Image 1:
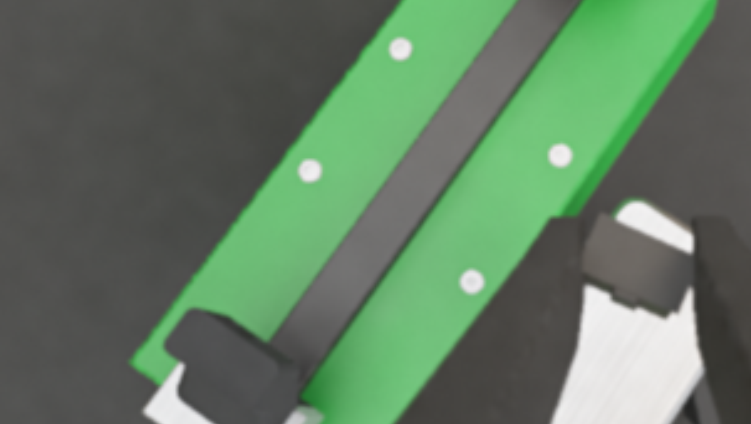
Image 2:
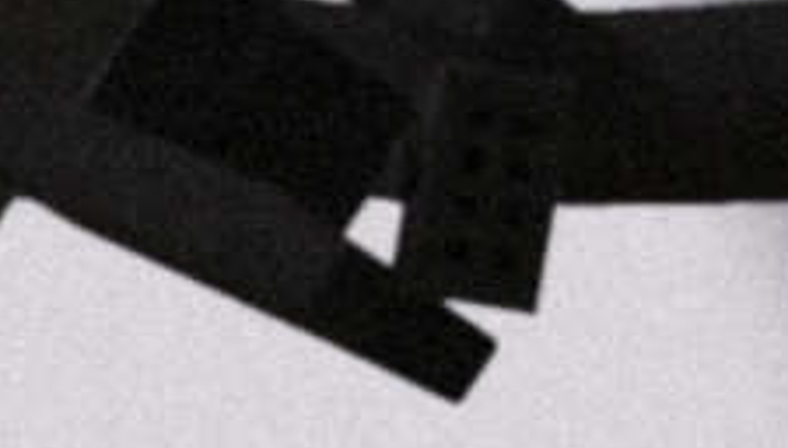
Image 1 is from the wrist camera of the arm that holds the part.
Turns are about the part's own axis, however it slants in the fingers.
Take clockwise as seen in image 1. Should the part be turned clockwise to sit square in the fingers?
No
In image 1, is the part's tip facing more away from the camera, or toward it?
Away
